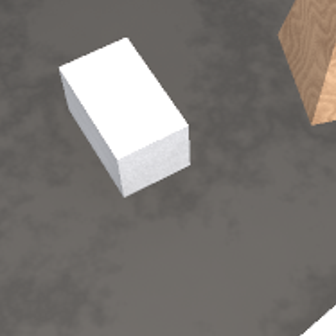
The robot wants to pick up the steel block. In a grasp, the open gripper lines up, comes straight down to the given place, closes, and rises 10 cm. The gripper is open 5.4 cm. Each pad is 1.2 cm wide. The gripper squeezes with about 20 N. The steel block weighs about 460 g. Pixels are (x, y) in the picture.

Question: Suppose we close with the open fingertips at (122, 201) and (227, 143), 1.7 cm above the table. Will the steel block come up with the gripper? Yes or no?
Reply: No
